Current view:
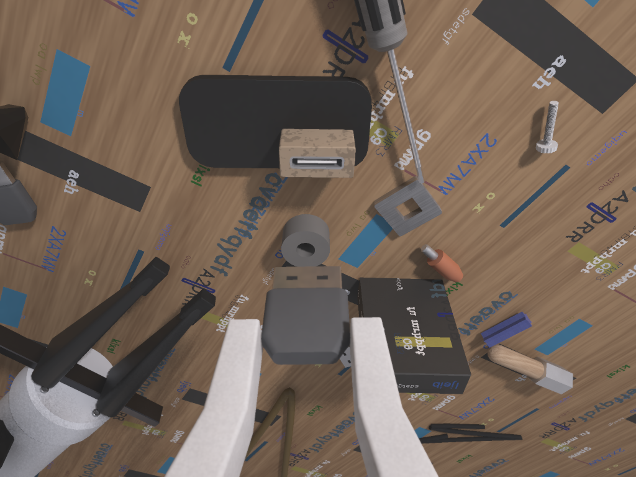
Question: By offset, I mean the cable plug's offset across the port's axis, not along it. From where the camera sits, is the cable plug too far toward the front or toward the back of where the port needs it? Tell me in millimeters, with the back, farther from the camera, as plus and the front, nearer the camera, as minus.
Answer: +2 mm
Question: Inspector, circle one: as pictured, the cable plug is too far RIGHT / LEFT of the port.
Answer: Left
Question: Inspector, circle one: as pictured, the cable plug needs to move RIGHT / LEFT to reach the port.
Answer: Right
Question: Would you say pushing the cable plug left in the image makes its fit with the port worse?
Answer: Yes
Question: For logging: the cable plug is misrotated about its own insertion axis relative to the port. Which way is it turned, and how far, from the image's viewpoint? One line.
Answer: counterclockwise 2 degrees
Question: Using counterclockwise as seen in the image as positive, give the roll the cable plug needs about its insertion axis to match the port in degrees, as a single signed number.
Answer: -2
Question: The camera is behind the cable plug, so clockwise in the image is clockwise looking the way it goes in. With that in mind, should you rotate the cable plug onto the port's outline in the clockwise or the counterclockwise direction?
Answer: Rotate it in the clockwise direction.
